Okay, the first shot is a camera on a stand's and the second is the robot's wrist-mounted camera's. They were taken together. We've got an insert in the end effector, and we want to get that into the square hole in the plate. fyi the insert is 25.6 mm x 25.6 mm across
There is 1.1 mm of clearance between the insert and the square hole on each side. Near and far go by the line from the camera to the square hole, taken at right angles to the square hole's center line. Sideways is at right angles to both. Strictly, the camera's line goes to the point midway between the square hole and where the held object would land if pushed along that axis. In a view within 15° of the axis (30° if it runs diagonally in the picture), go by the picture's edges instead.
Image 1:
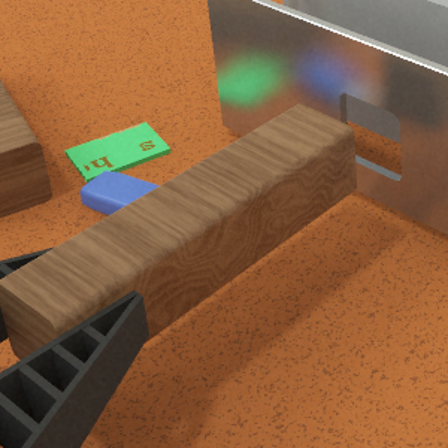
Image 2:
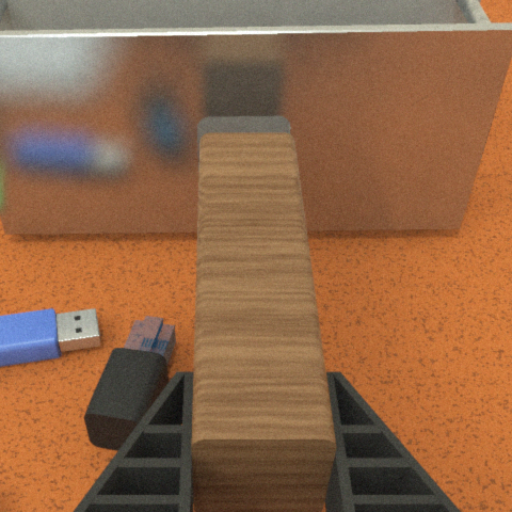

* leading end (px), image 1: (326, 147)
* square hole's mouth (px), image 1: (370, 136)
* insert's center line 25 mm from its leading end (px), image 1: (269, 184)
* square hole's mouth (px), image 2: (243, 159)
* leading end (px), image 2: (245, 175)
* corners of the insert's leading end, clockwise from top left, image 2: (199, 132), (295, 132), (287, 214), (201, 214)
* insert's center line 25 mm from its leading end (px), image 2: (248, 229)
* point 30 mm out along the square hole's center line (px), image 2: (245, 217)
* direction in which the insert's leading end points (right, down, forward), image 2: [0.00, -0.77, 0.64]
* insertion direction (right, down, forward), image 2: [0.00, -0.77, 0.64]
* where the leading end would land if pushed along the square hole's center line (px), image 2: (244, 136)
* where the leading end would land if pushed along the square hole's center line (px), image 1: (369, 118)
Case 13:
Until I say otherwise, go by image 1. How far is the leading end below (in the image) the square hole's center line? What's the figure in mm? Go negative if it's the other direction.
-5.3
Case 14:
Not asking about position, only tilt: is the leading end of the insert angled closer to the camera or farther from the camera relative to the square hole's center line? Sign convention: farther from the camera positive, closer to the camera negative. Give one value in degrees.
0
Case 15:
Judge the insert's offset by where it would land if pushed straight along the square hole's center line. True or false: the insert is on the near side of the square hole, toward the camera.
True
